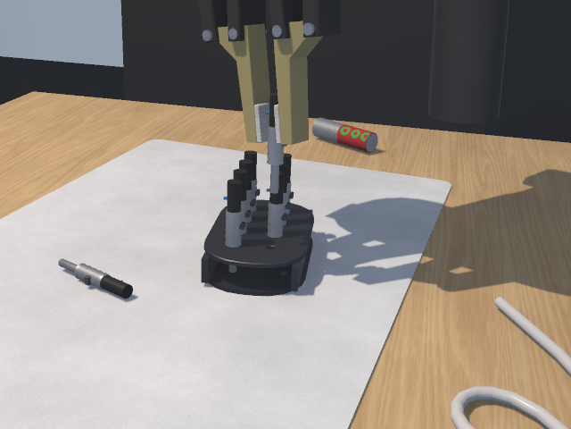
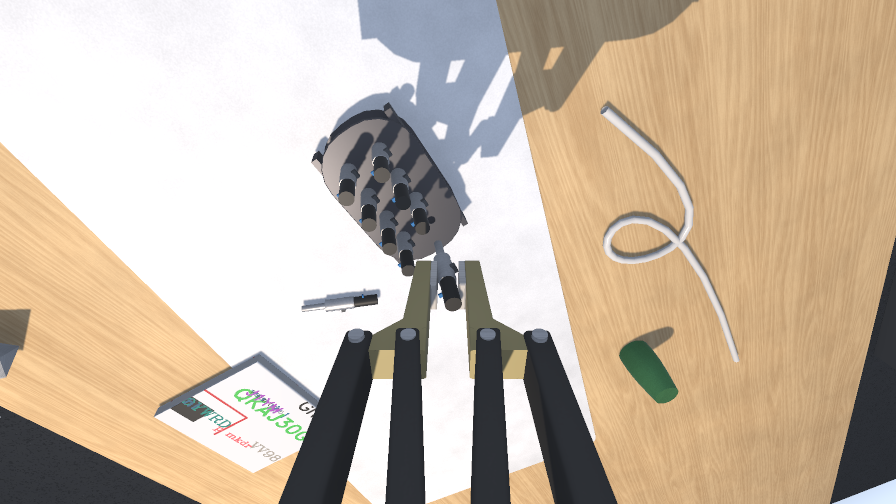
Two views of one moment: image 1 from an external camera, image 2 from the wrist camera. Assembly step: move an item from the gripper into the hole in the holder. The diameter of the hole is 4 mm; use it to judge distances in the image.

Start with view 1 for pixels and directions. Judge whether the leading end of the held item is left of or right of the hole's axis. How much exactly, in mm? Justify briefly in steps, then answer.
Leading end at (274, 192), hole at (270, 247)
Gap along the axis ≈ 25.5 mm
Pushed straight in, it lands at (272, 245)
Its miss has a component of 1.5 px right
Scale that way ≈ 2.25 px/mm
Offset = 1.5 / 2.25 = 0.7 mm
Answer: Right, 0.7 mm
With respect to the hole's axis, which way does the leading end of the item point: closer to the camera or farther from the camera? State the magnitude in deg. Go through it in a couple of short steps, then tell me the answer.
Leading end at (274, 192)
30 mm back along its center line: (276, 124)
If it were straight, that would be at (277, 124)
The difference has a component of 0.5 px farther from the camera
At about 0.63 px/mm, that's 0.5 / 0.63 = 0.8 mm
Its back end leans asin(0.8 / 30) = 2° that way, so its leading end points closer to the camera
Answer: Closer, 2°
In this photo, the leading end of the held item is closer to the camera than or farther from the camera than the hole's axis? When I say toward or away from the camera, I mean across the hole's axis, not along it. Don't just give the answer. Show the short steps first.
View 1: leading end at (274, 192), hole at (270, 247)
View 2: leading end at (437, 243), hole at (431, 220)
Let g be the gap along the axis, d the offset away from view 1's camera, and s the offset to the right in view 1
s ≈ 0.7 mm
In view 1 it looks 23.9 mm out along the axis: 0.91 g + 0.41 d = 23.9
In view 2 it looks 10.8 mm out along the axis: 0.48 g - 0.79 d - 0.37 s = 10.8
Solving: g = 25.6 mm, d = 1.5 mm
Answer: Farther
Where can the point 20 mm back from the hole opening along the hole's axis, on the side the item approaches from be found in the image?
(272, 205)
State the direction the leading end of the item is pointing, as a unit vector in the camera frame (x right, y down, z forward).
[-0.03, 0.94, 0.35]
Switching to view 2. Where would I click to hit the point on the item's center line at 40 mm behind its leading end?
(452, 299)
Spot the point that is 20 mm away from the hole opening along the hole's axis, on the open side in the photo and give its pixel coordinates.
(437, 240)
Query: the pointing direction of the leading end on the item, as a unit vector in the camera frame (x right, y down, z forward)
[-0.15, -0.52, 0.84]
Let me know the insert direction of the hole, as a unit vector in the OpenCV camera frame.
[-0.17, -0.53, 0.83]
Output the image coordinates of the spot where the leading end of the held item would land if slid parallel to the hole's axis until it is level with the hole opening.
(430, 217)
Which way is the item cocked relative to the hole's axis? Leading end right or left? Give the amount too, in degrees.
Right, 1°
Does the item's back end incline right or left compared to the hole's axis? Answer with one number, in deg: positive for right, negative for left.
-1
